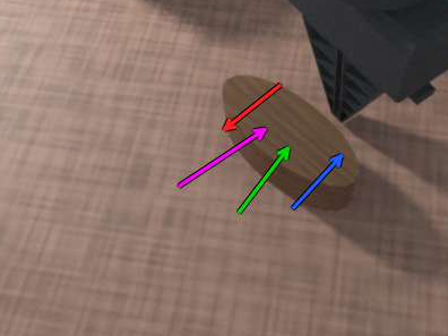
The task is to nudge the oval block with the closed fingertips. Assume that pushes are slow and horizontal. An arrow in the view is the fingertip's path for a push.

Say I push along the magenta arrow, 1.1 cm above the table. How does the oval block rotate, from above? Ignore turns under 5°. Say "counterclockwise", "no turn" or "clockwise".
clockwise
